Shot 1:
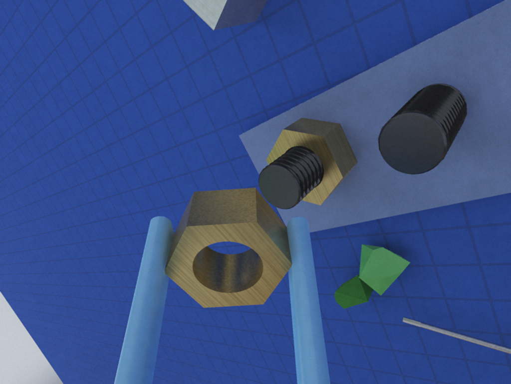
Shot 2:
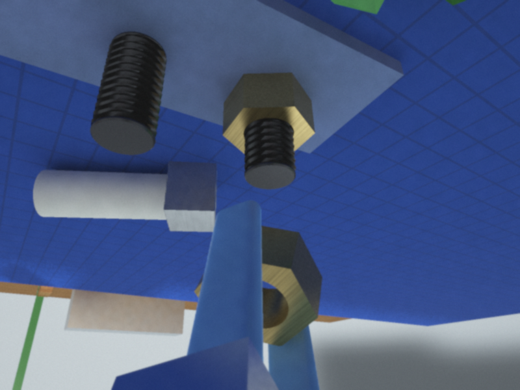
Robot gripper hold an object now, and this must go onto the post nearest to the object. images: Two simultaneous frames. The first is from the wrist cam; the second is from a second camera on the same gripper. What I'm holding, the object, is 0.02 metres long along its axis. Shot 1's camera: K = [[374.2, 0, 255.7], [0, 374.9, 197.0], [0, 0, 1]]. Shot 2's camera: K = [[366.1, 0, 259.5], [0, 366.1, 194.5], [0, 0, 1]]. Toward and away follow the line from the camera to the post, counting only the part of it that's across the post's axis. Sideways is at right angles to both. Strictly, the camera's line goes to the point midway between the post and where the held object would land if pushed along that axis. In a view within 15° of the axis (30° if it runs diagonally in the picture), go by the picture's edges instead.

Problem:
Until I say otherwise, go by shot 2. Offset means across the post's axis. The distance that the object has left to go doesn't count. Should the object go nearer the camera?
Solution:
No
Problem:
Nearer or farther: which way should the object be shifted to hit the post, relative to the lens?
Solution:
Farther
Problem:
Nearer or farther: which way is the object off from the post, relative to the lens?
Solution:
Nearer
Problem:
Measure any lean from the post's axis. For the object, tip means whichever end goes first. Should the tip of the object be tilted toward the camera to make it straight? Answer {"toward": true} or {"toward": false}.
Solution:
{"toward": true}
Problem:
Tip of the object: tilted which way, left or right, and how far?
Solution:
12.6° to the right
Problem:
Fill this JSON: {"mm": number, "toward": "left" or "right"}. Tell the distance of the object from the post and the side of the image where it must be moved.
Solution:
{"mm": 2.9, "toward": "right"}
